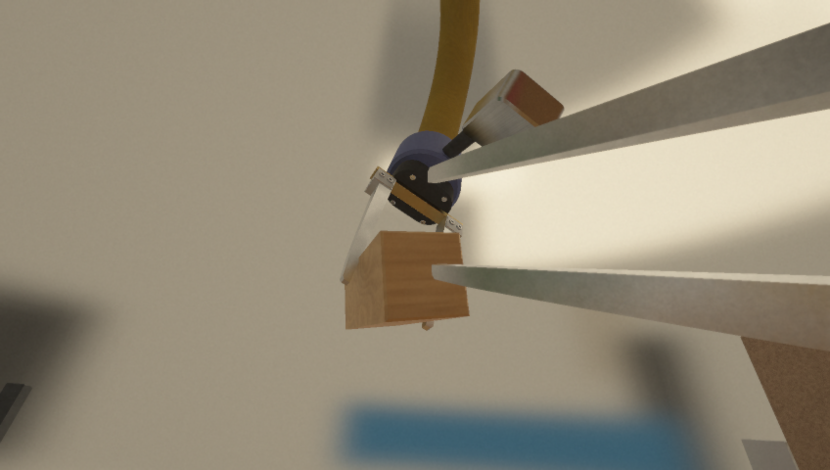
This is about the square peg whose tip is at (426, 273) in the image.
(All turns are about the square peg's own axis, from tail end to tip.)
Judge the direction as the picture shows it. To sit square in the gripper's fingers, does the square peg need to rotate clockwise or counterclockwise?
Clockwise

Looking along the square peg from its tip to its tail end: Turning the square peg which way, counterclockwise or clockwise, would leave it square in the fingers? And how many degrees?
Clockwise, 30 degrees

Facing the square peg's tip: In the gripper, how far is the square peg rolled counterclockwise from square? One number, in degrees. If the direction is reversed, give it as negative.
+30

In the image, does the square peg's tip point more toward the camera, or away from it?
Toward
